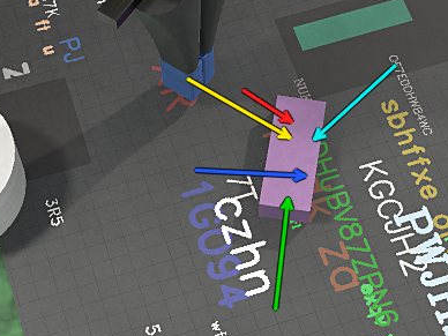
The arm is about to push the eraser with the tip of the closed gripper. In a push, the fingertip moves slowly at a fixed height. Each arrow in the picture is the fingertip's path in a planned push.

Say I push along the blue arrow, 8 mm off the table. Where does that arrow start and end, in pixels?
From [196, 170] to [304, 175]

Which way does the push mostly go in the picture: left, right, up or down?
right

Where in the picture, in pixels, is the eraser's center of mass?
[292, 158]

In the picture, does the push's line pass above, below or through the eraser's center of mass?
Below it

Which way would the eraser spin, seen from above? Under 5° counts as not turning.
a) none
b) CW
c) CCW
c
